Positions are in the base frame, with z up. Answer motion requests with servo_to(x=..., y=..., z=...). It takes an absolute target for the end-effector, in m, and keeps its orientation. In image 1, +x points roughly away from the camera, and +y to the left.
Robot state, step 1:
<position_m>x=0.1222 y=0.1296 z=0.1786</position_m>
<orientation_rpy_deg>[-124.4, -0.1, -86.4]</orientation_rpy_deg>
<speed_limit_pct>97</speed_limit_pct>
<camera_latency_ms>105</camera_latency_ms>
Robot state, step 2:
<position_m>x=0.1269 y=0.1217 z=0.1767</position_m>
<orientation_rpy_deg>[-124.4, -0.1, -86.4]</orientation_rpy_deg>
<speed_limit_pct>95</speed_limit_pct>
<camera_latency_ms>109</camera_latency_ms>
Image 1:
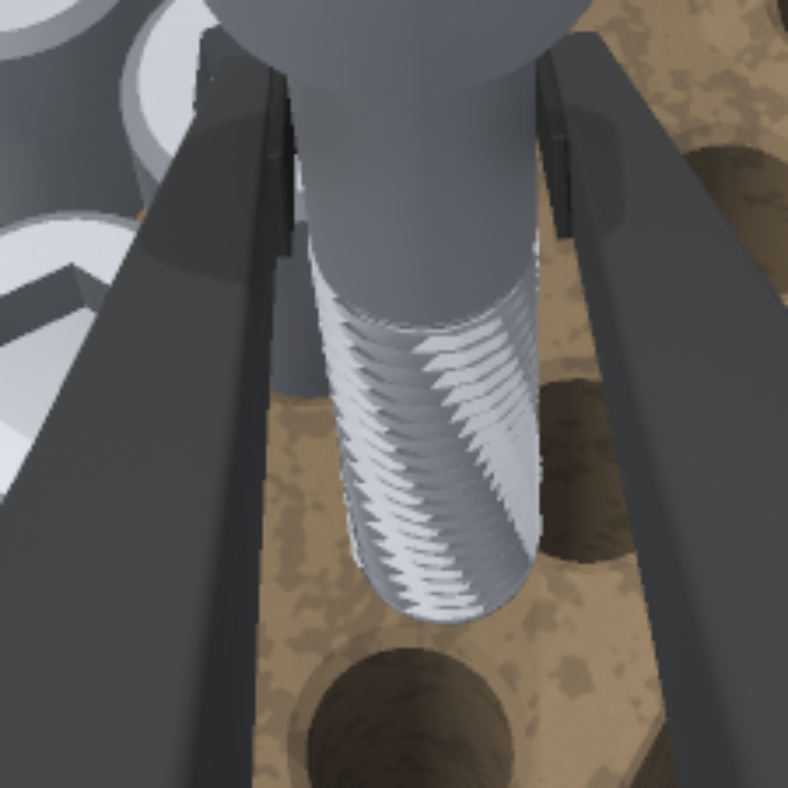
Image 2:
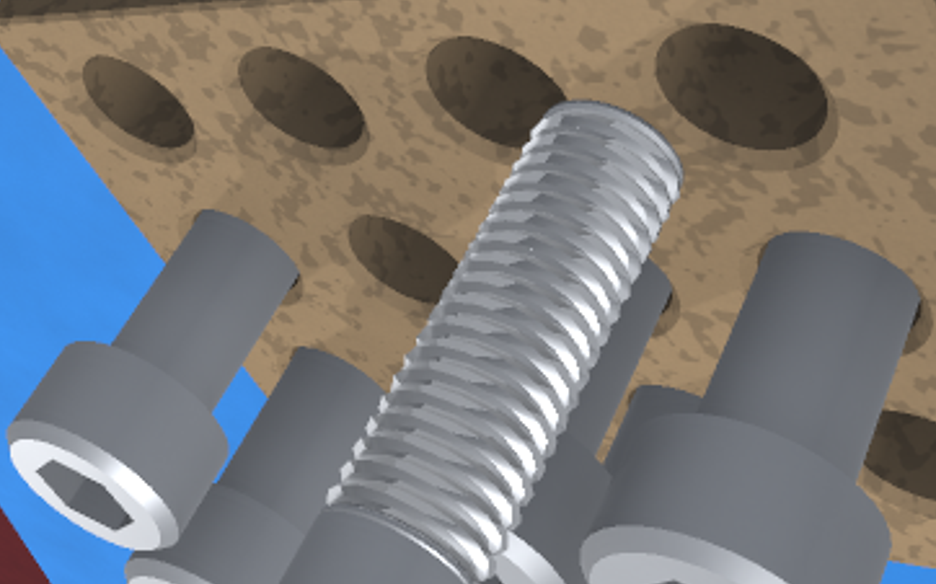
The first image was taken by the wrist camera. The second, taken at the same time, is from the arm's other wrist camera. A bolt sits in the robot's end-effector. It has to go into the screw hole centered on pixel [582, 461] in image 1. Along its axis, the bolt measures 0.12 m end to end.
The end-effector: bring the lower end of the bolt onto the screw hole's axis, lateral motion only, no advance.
servo_to(x=0.1354, y=0.1071, z=0.1767)
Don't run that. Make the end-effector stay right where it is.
servo_to(x=0.1269, y=0.1217, z=0.1767)
